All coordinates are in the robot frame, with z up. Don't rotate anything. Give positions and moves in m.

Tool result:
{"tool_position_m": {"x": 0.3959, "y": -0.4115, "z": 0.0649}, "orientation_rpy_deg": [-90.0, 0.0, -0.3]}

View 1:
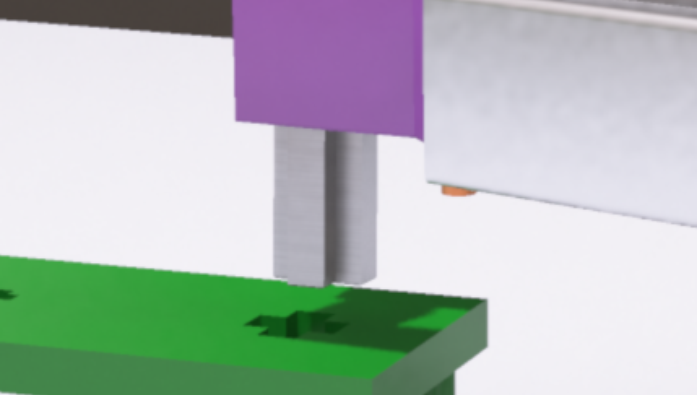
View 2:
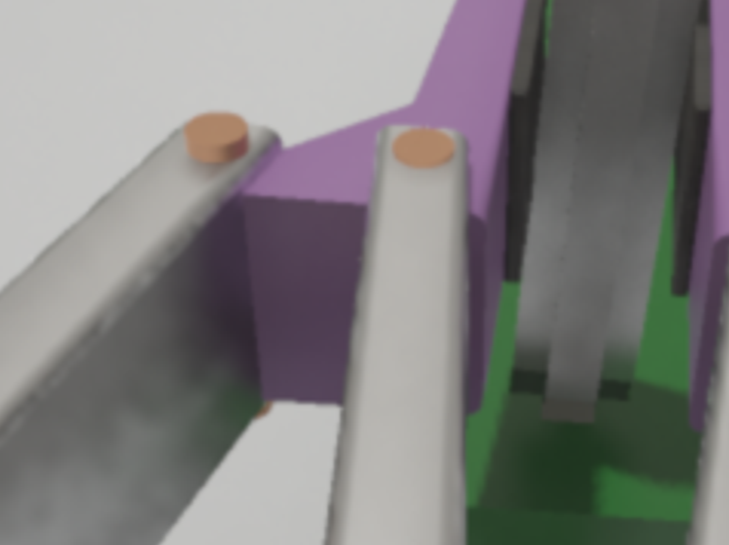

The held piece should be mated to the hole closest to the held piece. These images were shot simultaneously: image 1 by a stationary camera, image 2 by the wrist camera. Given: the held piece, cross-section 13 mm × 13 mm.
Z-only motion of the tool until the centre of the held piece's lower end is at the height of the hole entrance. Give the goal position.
{"x": 0.3959, "y": -0.4115, "z": 0.0581}
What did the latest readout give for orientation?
[-90.0, 0.0, -0.3]
